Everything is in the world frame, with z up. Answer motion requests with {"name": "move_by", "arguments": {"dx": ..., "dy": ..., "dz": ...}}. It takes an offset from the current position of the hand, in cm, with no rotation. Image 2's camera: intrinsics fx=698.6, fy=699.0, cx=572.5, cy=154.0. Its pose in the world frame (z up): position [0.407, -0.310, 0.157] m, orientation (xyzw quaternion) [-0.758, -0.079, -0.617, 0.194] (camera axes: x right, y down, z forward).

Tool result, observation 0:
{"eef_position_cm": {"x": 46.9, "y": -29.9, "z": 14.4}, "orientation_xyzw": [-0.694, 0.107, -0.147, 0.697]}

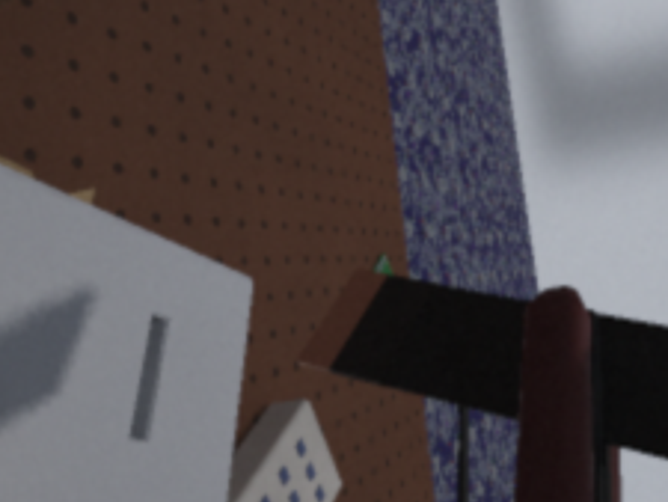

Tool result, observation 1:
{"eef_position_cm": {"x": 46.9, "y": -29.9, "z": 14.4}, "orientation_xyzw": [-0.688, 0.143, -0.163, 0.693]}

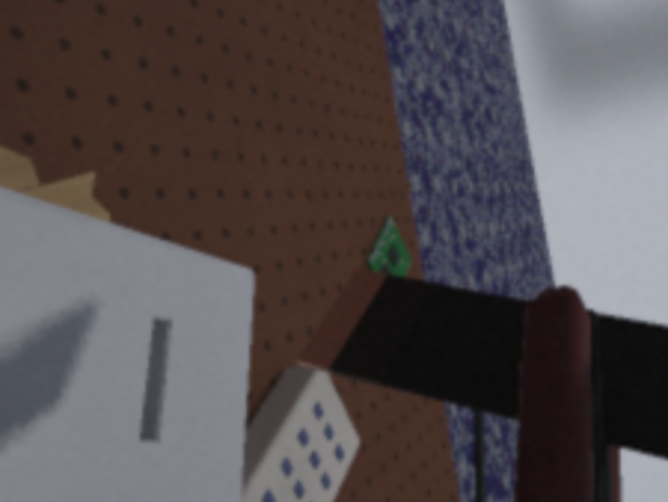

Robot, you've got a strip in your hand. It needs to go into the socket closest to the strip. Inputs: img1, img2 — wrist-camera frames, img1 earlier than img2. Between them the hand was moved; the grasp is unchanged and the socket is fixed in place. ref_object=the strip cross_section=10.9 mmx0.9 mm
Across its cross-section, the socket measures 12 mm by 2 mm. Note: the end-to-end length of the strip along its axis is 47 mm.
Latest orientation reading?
[-0.688, 0.143, -0.163, 0.693]
